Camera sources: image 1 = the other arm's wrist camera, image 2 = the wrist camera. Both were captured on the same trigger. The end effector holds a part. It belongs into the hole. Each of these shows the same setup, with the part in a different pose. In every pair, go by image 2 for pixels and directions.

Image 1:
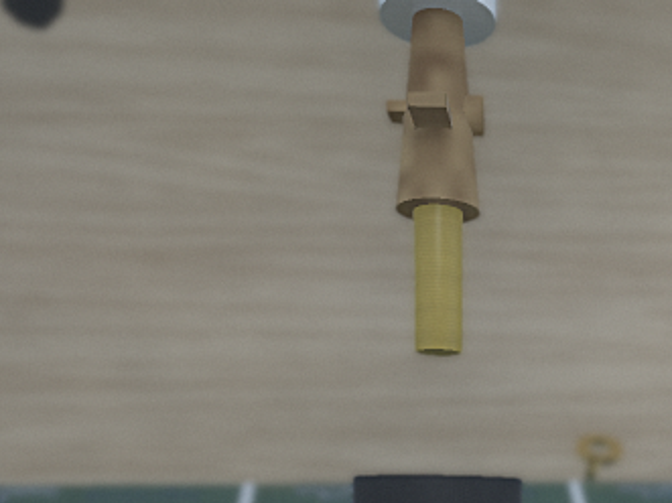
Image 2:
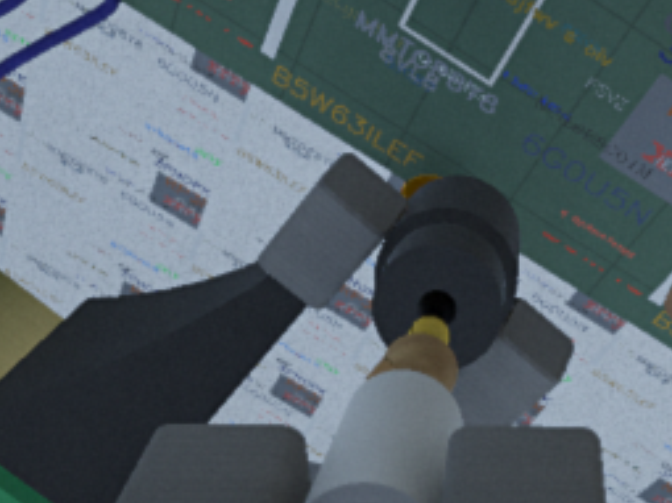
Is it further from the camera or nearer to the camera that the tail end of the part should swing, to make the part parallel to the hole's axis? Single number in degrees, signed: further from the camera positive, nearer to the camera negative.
0
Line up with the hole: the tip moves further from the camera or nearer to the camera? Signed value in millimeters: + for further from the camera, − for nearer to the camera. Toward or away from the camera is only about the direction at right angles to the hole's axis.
0
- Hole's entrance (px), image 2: (437, 309)
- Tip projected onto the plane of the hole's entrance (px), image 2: (437, 309)

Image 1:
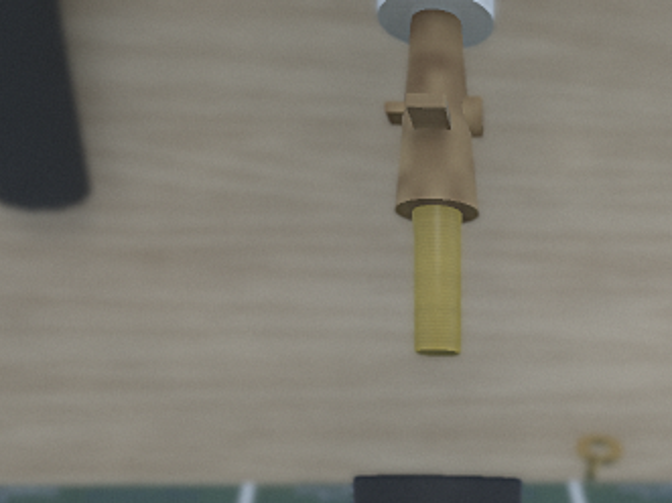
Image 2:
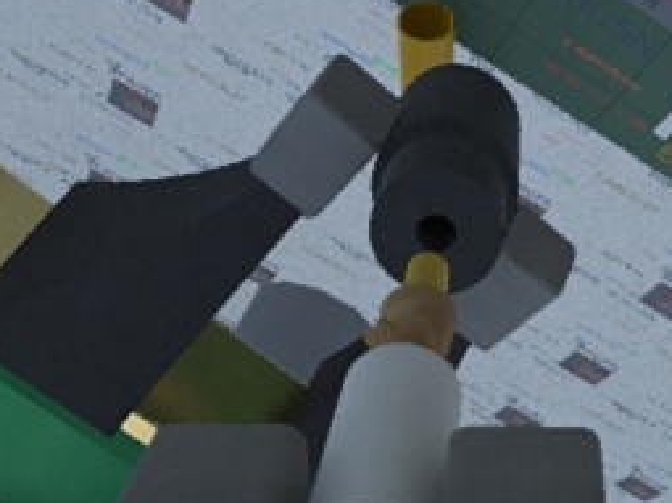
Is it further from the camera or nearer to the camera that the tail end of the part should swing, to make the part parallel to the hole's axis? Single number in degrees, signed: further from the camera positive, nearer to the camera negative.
0
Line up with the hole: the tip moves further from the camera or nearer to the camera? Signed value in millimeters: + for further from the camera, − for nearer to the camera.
0
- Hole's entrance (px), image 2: (435, 233)
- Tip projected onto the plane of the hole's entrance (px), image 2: (435, 233)

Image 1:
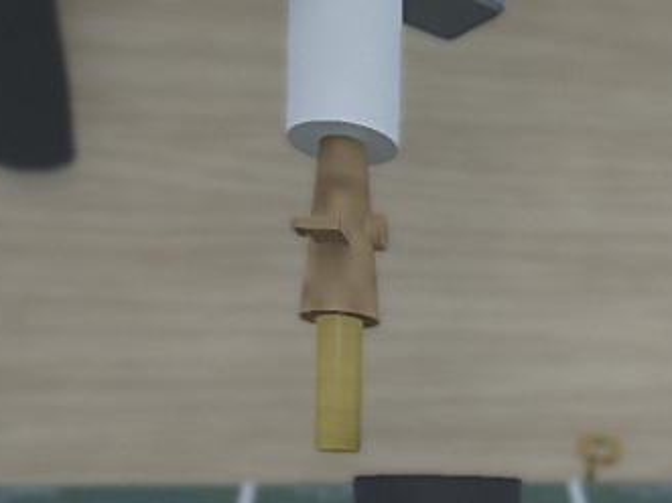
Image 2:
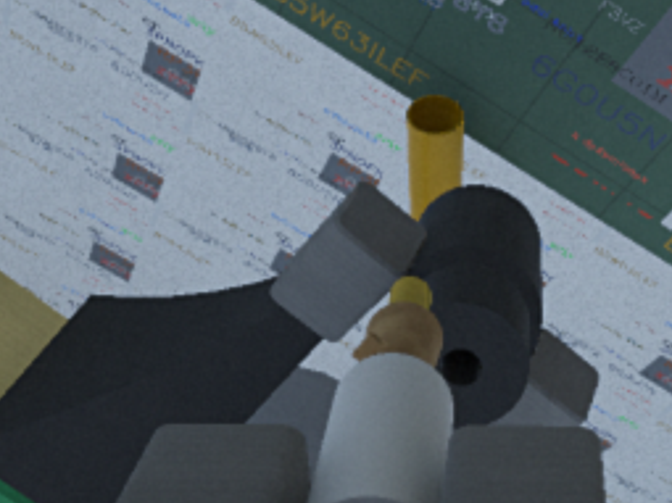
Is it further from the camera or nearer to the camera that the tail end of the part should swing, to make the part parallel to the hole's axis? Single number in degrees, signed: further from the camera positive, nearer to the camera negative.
1
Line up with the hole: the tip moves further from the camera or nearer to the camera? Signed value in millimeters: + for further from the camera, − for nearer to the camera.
8
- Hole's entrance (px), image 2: (461, 367)
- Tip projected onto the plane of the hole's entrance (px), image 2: (412, 287)

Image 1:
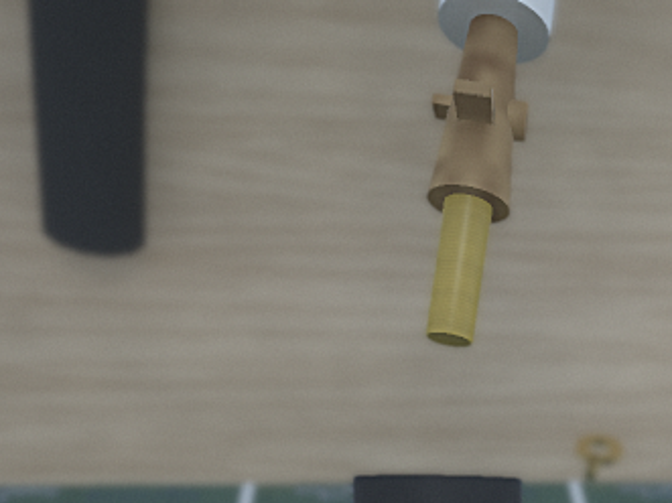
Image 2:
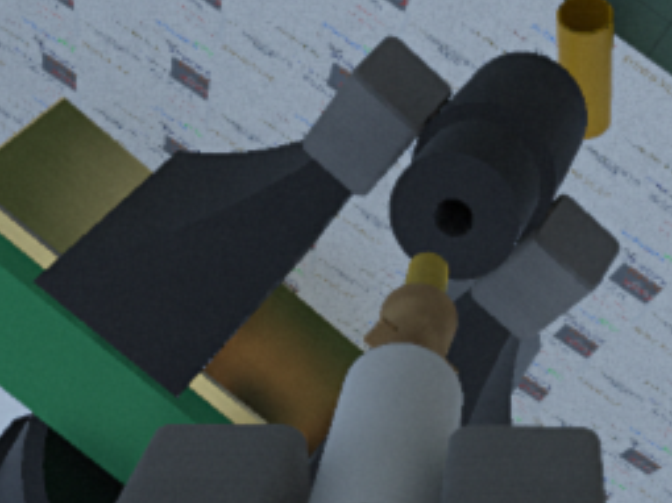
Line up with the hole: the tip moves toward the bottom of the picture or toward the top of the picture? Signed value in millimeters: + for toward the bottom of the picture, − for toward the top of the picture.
-1
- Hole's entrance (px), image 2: (453, 217)
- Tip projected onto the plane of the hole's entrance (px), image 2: (455, 230)

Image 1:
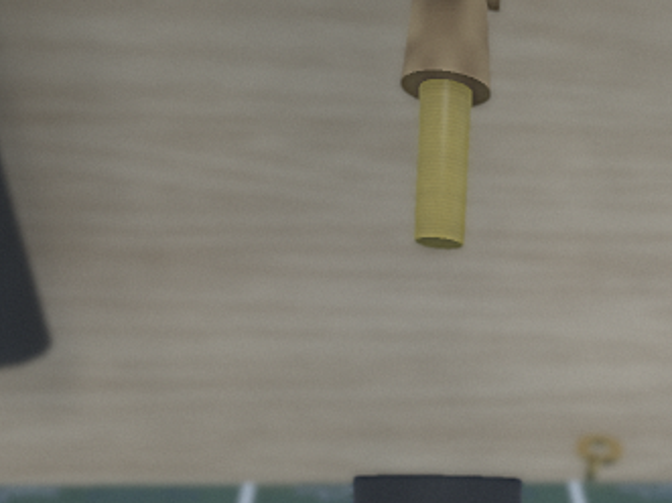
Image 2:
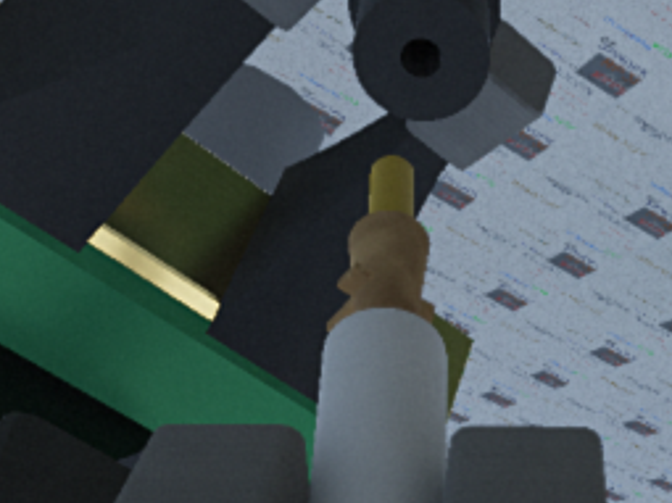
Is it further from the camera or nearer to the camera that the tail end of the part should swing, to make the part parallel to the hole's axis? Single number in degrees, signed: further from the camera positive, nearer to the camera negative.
-3
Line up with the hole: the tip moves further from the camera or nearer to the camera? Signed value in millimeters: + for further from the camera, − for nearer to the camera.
-4
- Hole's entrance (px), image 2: (421, 58)
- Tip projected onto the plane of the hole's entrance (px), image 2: (400, 90)
